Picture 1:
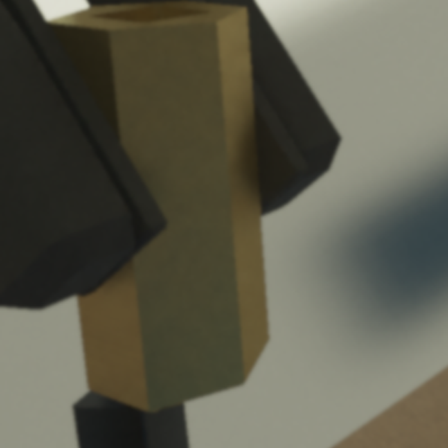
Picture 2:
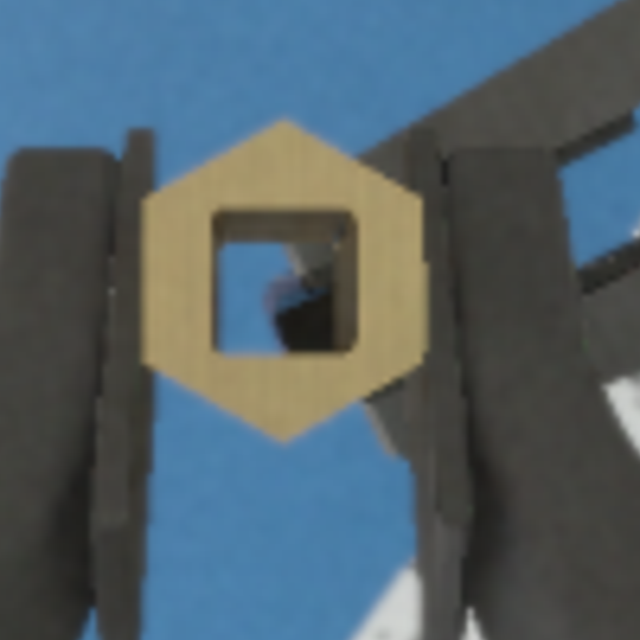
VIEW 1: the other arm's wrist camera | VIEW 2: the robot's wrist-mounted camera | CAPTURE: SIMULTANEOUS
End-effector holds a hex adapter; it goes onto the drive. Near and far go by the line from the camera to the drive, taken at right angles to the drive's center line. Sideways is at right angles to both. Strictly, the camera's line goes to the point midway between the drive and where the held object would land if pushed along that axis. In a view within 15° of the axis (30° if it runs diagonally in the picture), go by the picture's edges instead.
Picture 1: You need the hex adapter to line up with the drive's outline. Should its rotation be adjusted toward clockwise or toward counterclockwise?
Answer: It should be adjusted toward counterclockwise.
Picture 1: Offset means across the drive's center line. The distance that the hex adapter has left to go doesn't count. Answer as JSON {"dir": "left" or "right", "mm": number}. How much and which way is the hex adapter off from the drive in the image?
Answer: {"dir": "right", "mm": 4}
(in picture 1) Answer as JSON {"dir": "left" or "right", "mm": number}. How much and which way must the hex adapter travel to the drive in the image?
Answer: {"dir": "left", "mm": 4}
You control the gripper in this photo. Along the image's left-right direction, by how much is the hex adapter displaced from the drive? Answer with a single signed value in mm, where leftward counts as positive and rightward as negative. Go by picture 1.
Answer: -4 mm
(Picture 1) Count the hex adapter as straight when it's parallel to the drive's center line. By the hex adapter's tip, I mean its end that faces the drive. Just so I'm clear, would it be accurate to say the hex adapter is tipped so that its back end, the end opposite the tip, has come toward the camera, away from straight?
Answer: Yes
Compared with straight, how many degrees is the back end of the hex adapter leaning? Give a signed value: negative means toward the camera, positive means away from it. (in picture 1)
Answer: -2°
